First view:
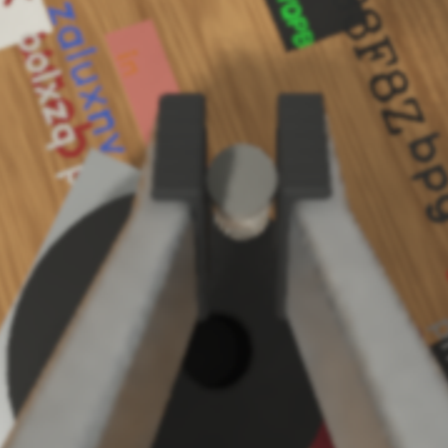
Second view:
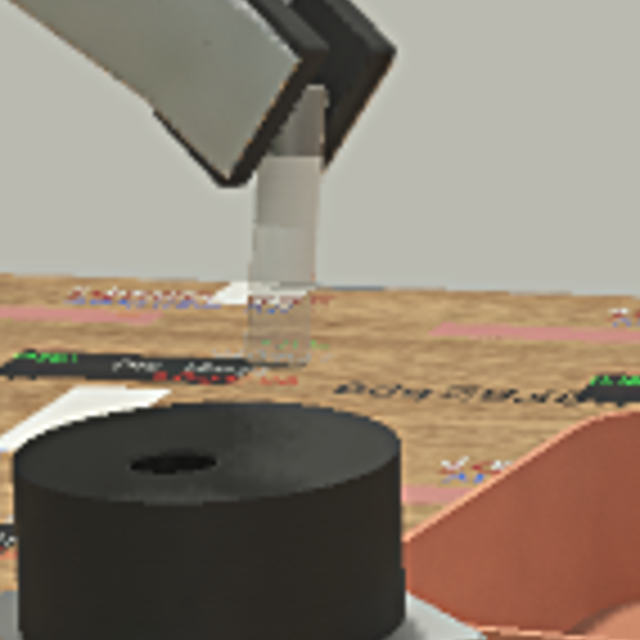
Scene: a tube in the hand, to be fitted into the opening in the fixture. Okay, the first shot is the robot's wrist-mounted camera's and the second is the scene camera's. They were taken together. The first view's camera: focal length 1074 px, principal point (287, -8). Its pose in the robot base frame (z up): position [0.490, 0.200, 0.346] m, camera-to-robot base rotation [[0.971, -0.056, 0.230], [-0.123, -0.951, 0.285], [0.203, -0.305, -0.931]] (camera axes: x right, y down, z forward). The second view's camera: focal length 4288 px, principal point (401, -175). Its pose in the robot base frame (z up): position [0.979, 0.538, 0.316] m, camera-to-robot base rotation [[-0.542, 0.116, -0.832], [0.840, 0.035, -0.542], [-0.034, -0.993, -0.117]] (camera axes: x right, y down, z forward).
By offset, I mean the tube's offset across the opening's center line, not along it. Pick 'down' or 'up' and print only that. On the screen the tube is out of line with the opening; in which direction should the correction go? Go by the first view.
down
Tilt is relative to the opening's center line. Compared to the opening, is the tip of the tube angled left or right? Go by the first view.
Right.
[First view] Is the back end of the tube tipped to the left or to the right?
left
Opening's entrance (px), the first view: (217, 351)
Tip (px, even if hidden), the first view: (241, 211)
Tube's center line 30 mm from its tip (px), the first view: (241, 186)
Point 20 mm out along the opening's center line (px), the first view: (237, 352)
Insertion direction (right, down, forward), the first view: [-0.20, 0.30, 0.93]
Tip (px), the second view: (276, 365)
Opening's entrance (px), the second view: (172, 460)
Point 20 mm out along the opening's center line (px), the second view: (166, 319)
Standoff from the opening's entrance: 16.5 mm
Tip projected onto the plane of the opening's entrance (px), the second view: (281, 484)
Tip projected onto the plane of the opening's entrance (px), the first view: (226, 222)
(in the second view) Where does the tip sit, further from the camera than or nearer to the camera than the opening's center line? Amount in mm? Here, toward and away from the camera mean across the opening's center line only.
Nearer, 14.9 mm
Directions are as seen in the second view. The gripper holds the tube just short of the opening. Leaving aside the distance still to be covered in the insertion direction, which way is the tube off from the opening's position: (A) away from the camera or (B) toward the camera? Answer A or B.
B
